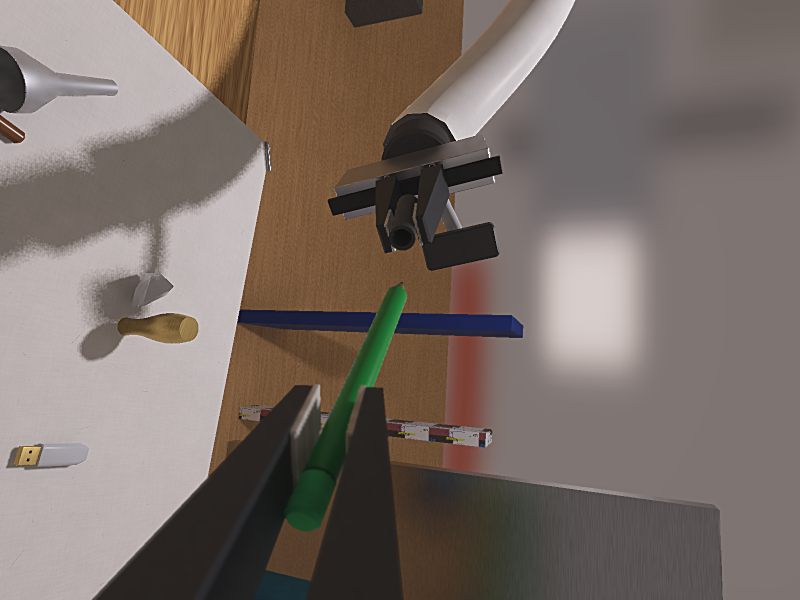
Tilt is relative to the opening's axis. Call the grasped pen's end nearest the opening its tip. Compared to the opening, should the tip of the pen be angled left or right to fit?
Left.

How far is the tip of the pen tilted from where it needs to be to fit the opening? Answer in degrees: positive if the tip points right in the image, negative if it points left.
+7°

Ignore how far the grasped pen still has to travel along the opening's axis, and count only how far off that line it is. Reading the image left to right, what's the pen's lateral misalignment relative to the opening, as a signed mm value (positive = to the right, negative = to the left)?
+3.8 mm

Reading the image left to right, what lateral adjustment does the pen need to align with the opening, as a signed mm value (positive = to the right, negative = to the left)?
-3.8 mm

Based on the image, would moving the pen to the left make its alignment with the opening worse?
No

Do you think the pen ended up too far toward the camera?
Yes

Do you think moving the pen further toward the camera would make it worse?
Yes

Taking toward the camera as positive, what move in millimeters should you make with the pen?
-1.7 mm
